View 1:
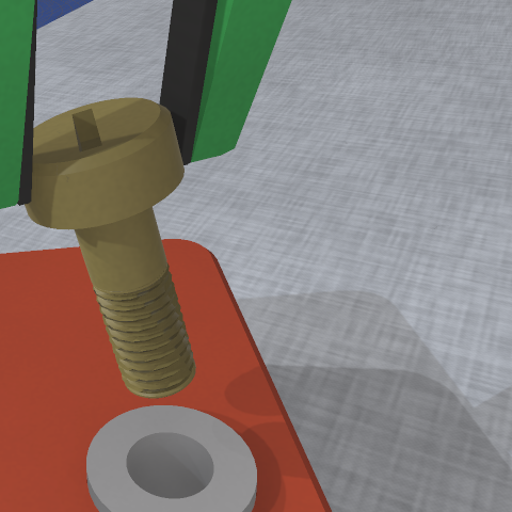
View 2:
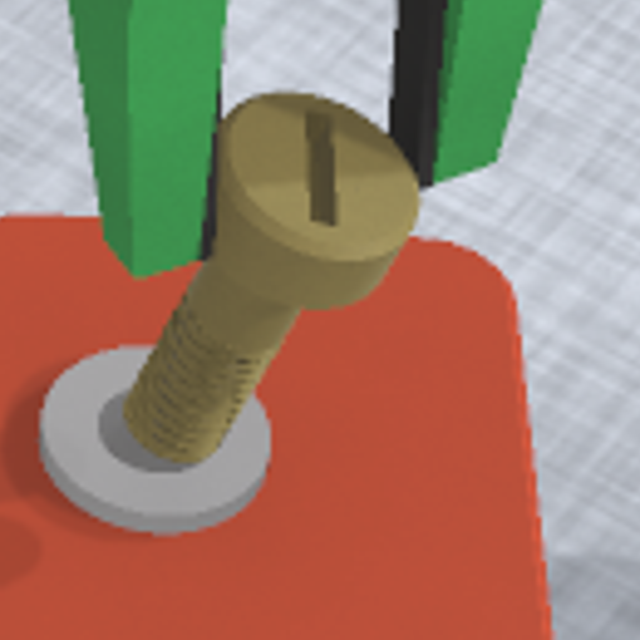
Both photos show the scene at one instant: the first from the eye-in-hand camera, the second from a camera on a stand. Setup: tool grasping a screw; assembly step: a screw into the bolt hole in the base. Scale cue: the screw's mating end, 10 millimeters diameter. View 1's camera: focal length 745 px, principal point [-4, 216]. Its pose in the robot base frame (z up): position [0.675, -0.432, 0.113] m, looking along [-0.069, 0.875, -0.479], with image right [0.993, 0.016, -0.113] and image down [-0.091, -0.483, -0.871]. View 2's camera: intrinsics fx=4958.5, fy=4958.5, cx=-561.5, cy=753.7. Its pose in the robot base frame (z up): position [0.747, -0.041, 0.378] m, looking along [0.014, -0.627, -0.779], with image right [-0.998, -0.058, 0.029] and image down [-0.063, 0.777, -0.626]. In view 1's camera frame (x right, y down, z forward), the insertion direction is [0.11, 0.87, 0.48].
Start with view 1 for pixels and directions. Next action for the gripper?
Tilt the screw's back end 13° right, pivoting on its tip. Move the screw 0.1 cm right and 0.7 cm to the near side. Then push it straight in.
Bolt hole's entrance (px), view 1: [169, 463]
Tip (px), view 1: [159, 374]
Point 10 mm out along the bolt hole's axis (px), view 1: [169, 406]
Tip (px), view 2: [171, 423]
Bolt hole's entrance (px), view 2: [156, 429]
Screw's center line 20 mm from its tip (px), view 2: [251, 286]
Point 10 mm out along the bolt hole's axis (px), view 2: [171, 356]
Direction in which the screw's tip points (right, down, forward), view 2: [-0.24, 0.55, 0.80]
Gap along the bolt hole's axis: 0.9 cm
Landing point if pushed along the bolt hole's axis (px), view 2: [158, 486]
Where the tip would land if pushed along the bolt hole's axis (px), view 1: [160, 423]
